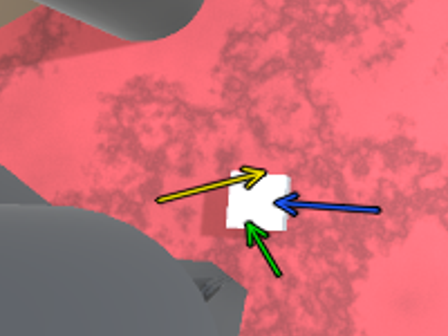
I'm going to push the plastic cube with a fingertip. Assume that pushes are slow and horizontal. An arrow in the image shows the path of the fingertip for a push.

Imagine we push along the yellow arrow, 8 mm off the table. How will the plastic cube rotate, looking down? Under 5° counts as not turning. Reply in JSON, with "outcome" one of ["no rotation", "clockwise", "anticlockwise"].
{"outcome": "clockwise"}
